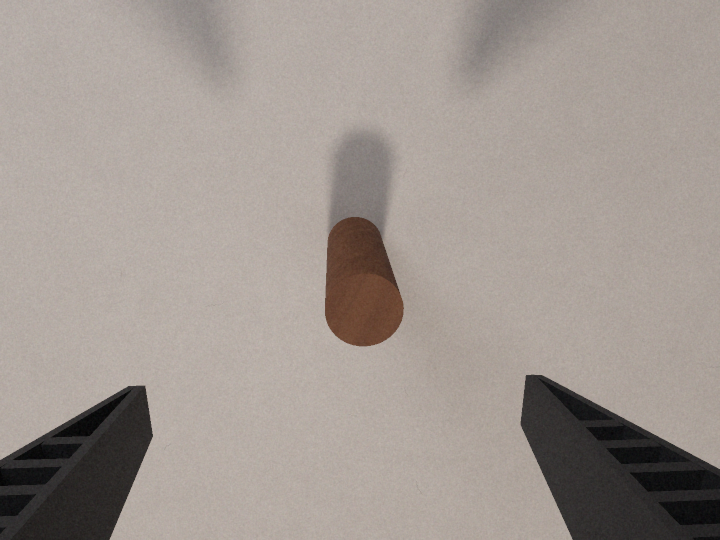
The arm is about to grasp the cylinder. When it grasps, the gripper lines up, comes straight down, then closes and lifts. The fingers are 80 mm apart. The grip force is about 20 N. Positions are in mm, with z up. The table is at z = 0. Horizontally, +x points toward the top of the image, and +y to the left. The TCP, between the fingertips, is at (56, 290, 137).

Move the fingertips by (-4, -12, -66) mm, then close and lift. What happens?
It's held firmly, and lifts cleanly.

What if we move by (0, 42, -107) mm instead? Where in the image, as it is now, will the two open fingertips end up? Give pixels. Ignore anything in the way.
(131, 260) and (332, 257)

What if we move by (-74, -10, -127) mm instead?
(276, 391) and (439, 387)

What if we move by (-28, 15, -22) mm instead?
(133, 455) and (430, 445)

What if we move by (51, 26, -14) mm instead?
(7, 157) and (401, 153)

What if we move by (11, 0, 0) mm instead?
(142, 365) and (528, 355)

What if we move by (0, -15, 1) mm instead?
(219, 411) and (591, 400)

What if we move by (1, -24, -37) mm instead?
(281, 330) and (563, 324)
